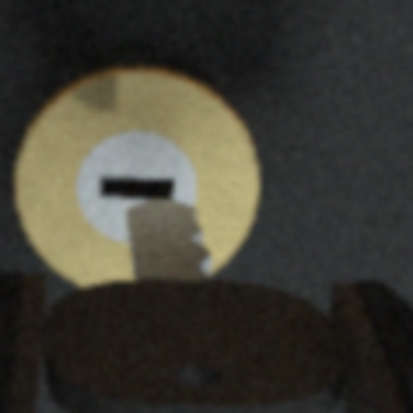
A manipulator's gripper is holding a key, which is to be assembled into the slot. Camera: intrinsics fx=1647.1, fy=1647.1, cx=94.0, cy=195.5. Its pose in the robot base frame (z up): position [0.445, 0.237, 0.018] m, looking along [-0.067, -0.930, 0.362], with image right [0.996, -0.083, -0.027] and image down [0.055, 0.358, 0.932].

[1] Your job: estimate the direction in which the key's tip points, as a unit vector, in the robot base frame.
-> [-0.12, -0.99, 0.01]
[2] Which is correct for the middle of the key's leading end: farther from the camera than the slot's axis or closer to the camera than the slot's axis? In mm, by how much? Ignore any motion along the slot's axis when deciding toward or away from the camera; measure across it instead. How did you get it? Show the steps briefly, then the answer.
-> Tip at [161, 207], slot at [136, 188]
Gap along the axis ≈ 7.6 mm
Pushed straight in, it lands at [159, 184]
Its miss has a component of 2.5 px closer to the camera
Scale that way ≈ 7.83 px/mm
Offset = 2.5 / 7.83 = 0.3 mm
Final answer: Closer, 0.3 mm
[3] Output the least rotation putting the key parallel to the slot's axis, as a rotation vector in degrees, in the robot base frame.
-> [1, 0, 2]
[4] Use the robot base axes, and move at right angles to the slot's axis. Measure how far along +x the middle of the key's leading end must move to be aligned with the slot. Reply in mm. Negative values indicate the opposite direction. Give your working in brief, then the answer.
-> Move right ≈ -2.7 mm, along [0.99, -0.08, -0.10]
Move farther from the camera ≈ 0.3 mm, along [0.10, -0.01, 0.99]
x: -2.7 × 0.99 + 0.3 × 0.1 = -2.6 mm
Final answer: -2.6
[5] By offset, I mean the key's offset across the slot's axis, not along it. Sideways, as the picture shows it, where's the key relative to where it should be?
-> Too far right
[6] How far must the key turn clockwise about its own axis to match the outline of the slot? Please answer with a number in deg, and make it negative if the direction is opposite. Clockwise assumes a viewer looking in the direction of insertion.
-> 0
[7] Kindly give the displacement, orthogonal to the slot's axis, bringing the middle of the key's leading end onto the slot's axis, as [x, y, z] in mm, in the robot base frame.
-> [-2.7, 0.2, 0.6]
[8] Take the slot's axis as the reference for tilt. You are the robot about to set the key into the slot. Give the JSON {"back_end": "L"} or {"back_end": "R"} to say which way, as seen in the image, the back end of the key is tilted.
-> {"back_end": "R"}
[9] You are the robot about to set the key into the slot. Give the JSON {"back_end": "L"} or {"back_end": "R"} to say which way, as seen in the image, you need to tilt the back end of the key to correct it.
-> {"back_end": "L"}
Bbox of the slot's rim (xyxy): [99, 176, 174, 199]
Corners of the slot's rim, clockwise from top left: [99, 176], [174, 178], [173, 199], [99, 197]
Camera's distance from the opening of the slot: 19.7 cm
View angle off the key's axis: 21°
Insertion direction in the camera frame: [0.01, -0.36, 0.93]
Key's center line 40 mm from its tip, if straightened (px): [175, 367]
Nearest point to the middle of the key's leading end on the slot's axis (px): [138, 211]
